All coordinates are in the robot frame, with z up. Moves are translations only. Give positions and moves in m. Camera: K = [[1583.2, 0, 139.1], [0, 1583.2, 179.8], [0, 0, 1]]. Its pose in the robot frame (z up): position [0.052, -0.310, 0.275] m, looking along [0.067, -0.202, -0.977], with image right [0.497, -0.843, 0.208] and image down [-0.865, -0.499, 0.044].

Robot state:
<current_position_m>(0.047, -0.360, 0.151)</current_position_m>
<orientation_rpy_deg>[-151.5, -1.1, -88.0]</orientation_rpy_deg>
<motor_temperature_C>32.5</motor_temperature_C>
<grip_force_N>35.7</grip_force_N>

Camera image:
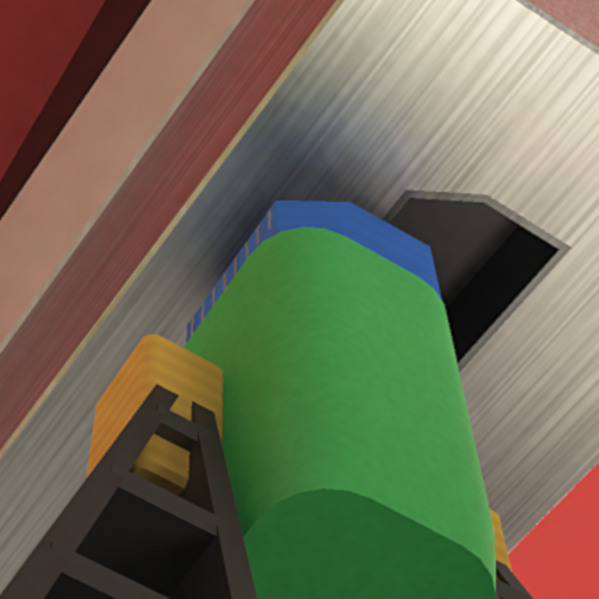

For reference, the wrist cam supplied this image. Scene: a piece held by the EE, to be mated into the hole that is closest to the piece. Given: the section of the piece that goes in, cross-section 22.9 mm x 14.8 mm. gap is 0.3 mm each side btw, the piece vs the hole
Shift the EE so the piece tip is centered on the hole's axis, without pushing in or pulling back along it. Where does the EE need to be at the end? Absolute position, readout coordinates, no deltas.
(0.051, -0.372, 0.153)
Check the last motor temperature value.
32.5 C
